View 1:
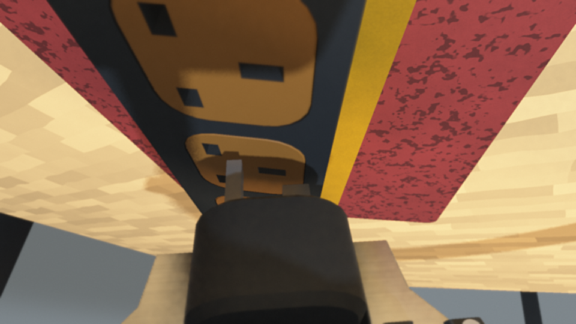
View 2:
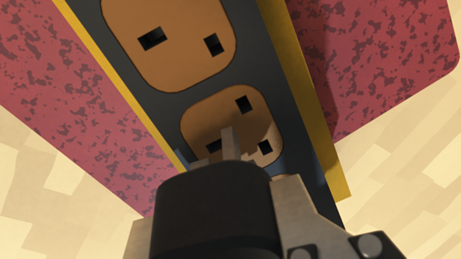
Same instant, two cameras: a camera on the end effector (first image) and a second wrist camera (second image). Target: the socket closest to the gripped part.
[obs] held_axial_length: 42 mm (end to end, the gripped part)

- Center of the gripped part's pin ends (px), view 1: (270, 188)
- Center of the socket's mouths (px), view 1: (248, 169)
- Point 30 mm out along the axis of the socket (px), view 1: (230, 266)
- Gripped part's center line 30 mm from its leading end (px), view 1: (275, 284)
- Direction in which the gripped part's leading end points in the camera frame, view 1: [-0.07, -0.74, 0.67]
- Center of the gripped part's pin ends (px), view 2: (218, 156)
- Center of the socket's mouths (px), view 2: (233, 137)
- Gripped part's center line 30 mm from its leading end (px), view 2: (223, 231)
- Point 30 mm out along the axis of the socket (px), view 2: (247, 185)
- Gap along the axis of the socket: 6.2 mm
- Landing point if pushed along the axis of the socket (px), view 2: (217, 148)
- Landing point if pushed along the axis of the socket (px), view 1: (273, 170)
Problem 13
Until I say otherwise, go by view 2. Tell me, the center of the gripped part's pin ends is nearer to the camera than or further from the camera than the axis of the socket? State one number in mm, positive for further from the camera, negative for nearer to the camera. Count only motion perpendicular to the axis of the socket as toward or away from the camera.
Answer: 3.3
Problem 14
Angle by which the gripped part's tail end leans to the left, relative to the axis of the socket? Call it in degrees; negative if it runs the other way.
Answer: 6
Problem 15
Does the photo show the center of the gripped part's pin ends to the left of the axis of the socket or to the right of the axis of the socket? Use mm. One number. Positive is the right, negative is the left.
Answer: -7.4
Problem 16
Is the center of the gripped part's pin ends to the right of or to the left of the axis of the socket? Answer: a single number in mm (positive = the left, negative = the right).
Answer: 7.4
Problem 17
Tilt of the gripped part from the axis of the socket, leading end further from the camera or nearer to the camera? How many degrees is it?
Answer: Nearer, 19°
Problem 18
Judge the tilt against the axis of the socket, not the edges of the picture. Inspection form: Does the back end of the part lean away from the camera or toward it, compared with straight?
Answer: The back end leans 19° away from the camera.
